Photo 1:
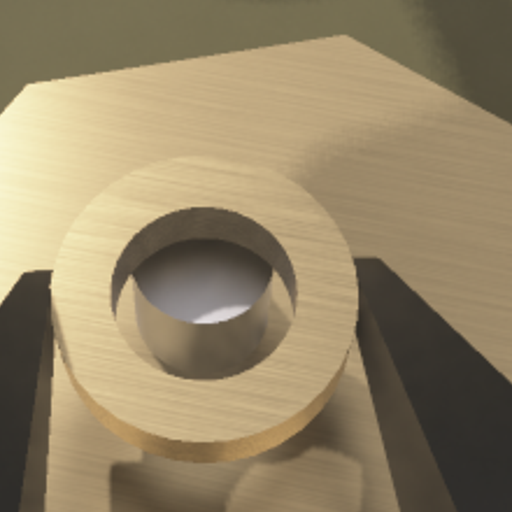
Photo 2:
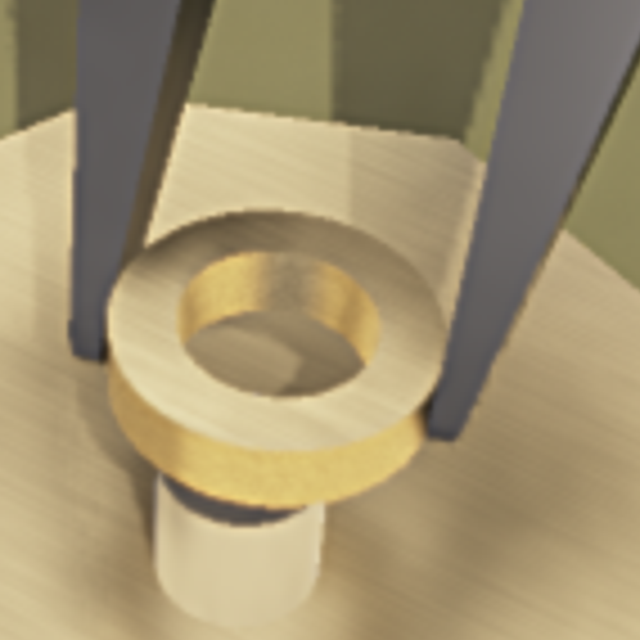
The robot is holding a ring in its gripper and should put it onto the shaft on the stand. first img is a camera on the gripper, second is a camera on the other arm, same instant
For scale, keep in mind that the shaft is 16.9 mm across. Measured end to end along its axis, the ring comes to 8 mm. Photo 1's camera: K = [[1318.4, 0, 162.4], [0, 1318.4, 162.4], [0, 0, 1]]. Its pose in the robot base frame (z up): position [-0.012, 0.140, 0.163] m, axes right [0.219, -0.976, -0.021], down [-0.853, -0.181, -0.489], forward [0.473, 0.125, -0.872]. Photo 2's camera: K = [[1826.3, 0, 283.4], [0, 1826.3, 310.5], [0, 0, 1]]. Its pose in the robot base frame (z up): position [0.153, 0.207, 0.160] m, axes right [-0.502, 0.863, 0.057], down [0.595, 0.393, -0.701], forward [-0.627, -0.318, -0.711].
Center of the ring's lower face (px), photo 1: [204, 318]
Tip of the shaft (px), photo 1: [202, 256]
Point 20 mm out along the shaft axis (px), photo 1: [203, 173]
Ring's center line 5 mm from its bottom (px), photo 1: [203, 302]
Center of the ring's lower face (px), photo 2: [272, 380]
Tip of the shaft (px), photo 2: [243, 458]
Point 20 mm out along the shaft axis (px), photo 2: [253, 314]
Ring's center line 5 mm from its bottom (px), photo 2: [275, 345]
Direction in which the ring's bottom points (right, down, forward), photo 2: [-0.08, 0.71, 0.70]
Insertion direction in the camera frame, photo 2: [-0.06, 0.70, 0.71]
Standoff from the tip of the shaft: 2 mm
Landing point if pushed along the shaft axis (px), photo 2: [270, 395]
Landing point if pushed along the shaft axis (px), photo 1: [204, 326]
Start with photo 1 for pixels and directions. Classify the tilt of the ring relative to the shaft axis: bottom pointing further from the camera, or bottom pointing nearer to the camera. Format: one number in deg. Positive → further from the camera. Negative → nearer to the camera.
1.2
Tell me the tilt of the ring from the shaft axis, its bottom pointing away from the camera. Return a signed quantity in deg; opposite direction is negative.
1.2
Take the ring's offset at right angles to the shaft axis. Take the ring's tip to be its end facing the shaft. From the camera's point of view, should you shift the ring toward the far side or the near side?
The far side
